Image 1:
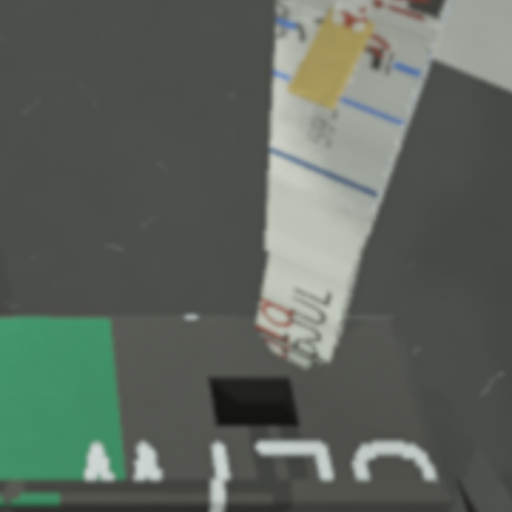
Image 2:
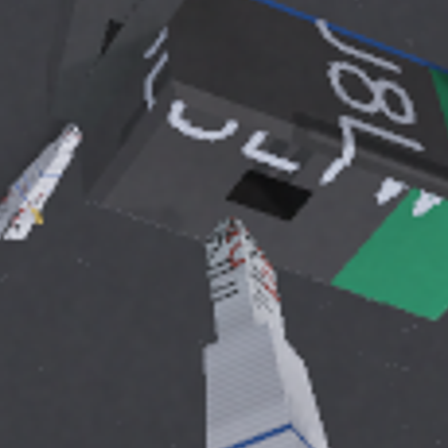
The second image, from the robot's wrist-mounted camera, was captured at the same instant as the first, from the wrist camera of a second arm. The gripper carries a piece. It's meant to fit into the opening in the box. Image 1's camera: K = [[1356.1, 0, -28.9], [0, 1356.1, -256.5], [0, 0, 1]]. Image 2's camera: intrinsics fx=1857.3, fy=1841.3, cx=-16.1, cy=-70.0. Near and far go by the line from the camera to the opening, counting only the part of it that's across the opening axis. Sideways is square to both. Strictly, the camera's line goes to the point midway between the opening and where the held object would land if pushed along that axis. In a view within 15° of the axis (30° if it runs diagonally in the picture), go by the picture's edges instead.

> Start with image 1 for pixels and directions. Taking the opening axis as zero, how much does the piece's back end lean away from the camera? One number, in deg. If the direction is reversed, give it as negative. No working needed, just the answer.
0.0
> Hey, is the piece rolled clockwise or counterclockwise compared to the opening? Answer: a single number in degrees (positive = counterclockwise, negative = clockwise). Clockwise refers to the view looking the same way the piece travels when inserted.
-30.9
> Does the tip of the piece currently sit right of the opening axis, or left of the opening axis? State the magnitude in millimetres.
right, 2 mm
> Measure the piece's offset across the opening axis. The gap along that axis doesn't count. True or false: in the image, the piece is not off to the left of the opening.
True
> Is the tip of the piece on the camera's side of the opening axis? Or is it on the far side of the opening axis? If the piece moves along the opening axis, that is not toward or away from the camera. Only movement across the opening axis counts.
far side
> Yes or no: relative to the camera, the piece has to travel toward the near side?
Yes
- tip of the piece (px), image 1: [294, 354]
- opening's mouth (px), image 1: [253, 401]
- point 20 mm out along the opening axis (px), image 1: [289, 212]
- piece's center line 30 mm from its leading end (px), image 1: [360, 40]
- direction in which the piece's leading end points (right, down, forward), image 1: [0.00, 0.85, 0.53]
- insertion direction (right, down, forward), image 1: [0.00, 0.85, 0.53]
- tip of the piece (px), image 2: [234, 228]
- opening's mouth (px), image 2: [269, 195]
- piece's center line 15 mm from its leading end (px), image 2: [259, 386]
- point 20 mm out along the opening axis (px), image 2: [306, 404]
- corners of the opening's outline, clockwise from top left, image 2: [248, 168], [314, 192], [289, 222], [224, 199]
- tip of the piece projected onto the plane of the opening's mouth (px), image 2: [229, 196]
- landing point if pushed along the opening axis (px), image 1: [288, 382]
